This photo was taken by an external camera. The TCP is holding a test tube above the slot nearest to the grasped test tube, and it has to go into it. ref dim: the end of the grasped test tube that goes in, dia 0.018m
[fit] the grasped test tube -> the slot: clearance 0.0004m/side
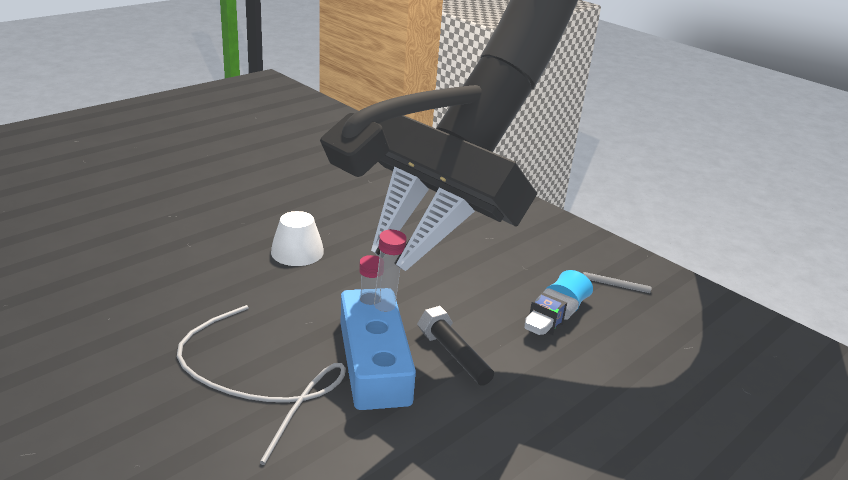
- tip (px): (384, 305)
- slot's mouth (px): (376, 326)
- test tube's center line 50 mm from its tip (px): (390, 257)
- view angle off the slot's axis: 52.8°
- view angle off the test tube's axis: 51.1°
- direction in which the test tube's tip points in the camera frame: [-0.13, 0.82, 0.56]
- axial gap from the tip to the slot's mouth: 24.1 mm
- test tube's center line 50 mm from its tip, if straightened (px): (387, 255)
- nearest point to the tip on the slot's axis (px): (378, 303)
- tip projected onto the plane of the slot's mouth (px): (383, 328)
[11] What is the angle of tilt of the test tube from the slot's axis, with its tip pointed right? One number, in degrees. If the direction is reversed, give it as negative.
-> -3.1
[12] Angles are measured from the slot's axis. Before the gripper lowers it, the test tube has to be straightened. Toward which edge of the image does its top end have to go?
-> Left
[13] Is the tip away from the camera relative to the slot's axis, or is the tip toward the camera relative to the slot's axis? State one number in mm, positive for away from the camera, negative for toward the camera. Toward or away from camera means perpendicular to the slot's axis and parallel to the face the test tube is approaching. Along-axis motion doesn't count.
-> -2.2
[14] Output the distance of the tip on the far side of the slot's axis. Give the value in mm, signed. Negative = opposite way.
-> -2.2
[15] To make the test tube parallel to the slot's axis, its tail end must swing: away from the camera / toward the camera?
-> away
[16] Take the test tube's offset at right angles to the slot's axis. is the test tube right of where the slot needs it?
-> yes
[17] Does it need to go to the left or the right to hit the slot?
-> left
